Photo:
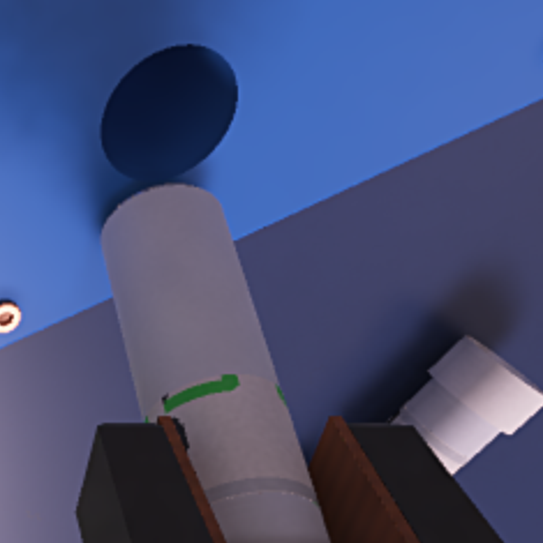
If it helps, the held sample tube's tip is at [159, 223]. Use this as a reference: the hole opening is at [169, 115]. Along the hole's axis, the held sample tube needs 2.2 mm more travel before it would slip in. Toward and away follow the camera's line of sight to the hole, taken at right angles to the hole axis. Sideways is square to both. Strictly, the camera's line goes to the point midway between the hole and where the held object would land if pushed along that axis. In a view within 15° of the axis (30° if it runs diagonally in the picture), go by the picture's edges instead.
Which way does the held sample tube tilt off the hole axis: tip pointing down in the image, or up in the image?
up

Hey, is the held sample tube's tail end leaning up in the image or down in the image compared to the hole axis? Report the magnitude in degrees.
19° down

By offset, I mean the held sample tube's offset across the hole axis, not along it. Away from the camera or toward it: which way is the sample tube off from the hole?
away

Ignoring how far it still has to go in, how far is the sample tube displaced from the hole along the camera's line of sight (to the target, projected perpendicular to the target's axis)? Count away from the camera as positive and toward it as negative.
+8.1 mm

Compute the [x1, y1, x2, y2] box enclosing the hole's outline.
[101, 44, 237, 181]

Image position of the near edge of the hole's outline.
[127, 72]

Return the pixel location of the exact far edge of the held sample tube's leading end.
[188, 247]

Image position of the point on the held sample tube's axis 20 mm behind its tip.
[198, 360]

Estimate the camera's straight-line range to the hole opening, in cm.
14.5 cm

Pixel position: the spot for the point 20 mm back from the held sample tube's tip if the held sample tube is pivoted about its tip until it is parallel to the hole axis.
[244, 312]

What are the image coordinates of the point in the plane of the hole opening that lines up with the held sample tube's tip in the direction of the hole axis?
[151, 214]

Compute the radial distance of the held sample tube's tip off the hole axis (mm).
11.9
